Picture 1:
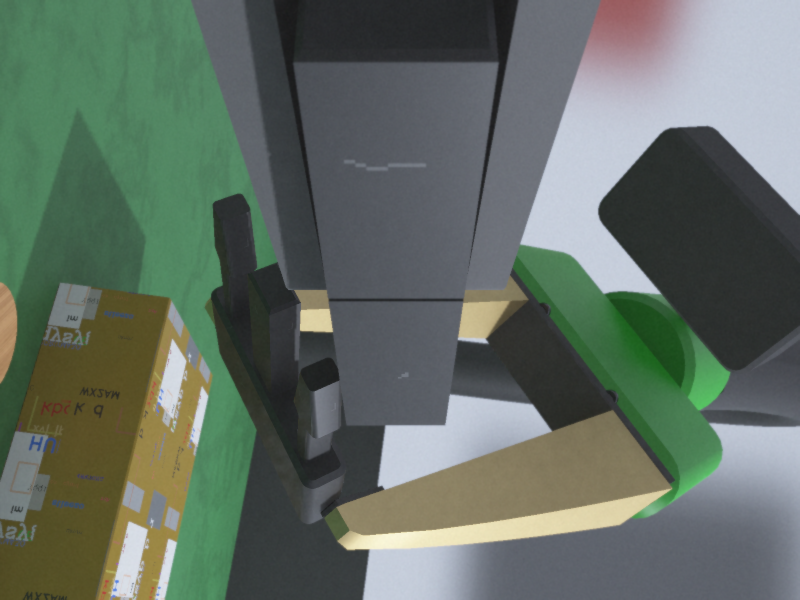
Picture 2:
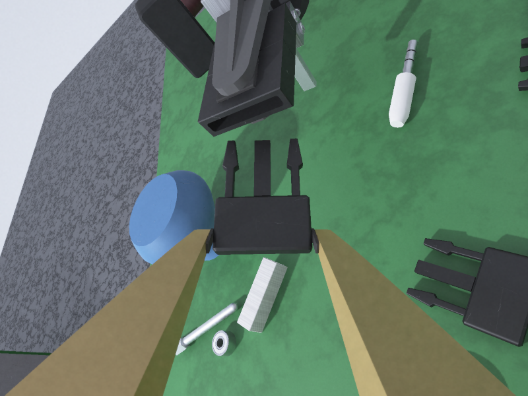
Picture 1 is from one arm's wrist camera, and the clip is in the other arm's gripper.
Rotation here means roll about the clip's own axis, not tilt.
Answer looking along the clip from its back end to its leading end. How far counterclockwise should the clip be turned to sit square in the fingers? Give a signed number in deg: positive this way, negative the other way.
-3
